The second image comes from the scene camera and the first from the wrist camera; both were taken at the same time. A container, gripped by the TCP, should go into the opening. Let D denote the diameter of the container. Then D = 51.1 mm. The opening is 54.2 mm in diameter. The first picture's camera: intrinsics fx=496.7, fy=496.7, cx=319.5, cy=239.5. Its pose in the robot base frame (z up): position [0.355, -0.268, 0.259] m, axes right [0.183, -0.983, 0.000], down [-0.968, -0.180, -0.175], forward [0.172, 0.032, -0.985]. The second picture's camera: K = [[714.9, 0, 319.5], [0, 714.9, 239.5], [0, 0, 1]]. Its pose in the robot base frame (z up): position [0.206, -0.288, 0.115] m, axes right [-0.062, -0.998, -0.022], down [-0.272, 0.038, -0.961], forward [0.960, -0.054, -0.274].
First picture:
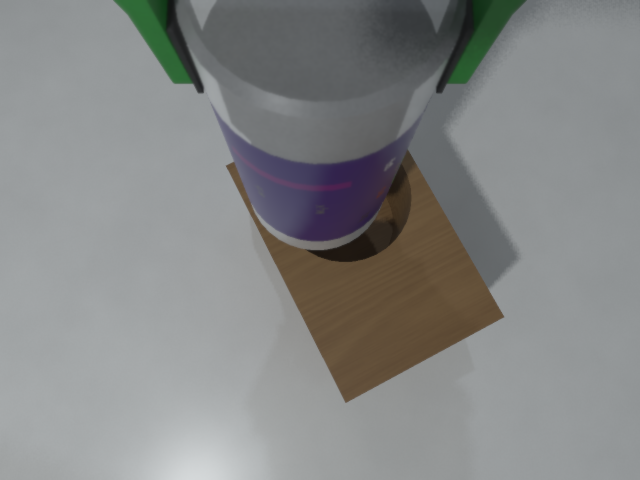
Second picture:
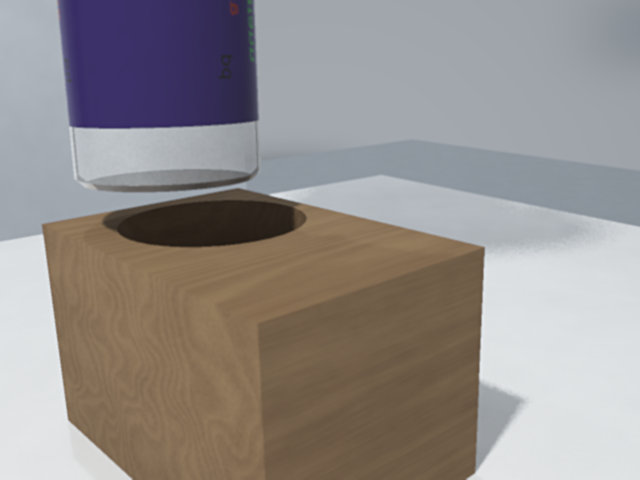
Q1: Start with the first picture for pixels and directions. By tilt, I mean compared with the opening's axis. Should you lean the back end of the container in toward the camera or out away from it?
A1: toward
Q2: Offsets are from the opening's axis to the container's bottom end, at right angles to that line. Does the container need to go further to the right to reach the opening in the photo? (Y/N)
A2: Y
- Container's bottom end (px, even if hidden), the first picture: (316, 185)
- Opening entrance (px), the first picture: (344, 195)
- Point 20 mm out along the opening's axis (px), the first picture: (347, 181)
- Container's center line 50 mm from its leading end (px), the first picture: (317, 125)
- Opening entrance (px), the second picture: (213, 220)
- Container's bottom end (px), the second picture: (170, 179)
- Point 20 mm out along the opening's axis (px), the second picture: (208, 152)
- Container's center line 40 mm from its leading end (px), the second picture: (160, 32)
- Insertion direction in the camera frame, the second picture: [0.02, 0.96, 0.27]
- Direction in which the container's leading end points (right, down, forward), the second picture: [0.02, 0.98, 0.22]
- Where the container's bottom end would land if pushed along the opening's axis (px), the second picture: (173, 223)
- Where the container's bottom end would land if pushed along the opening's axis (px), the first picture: (316, 194)
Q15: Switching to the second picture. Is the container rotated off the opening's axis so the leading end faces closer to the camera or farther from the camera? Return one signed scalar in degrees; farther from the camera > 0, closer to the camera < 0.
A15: -3
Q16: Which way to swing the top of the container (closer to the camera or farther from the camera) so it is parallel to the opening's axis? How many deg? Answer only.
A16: Closer, 3°
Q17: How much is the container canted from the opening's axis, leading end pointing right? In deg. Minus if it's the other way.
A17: -1
